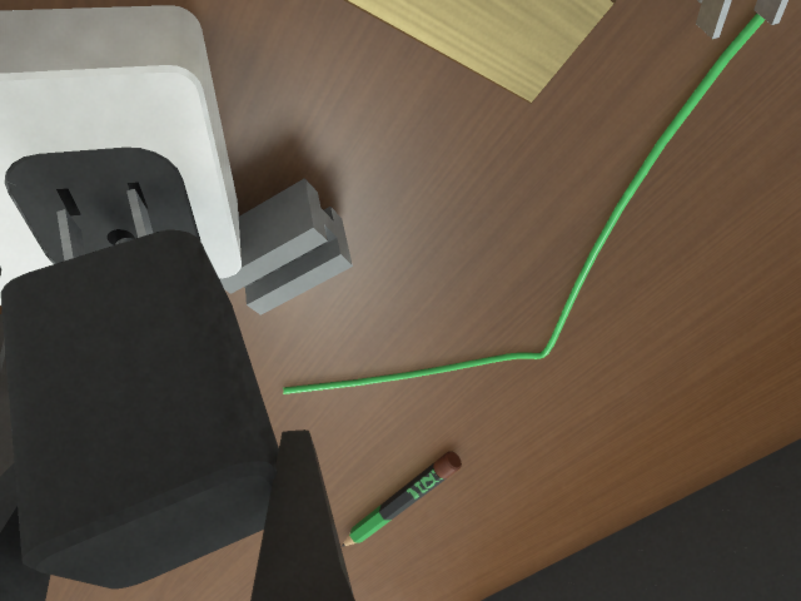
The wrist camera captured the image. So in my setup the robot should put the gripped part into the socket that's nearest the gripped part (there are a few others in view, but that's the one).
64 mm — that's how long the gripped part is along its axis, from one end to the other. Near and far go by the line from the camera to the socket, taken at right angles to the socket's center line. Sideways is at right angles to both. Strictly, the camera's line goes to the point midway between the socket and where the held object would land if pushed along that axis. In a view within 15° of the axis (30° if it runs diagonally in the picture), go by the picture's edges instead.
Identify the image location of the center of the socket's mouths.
[112, 218]

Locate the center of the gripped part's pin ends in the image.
[114, 226]

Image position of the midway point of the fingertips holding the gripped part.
[175, 447]

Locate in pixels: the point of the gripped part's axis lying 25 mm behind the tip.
[136, 326]

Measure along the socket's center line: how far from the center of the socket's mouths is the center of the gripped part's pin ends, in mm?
3.5 mm

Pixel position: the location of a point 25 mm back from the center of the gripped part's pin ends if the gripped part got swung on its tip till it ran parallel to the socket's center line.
[103, 325]

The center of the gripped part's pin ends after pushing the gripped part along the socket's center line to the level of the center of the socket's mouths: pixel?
[116, 214]

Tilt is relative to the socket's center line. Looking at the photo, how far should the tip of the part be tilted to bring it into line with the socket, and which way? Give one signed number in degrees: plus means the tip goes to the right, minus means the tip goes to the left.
12°

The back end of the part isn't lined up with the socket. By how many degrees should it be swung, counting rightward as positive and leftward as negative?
-12°

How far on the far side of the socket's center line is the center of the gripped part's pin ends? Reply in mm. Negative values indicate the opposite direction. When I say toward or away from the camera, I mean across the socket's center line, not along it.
-1.2

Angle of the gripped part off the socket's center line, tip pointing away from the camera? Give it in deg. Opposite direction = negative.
-1

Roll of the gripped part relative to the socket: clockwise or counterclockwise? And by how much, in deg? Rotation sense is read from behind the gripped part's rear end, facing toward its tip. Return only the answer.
6° counterclockwise
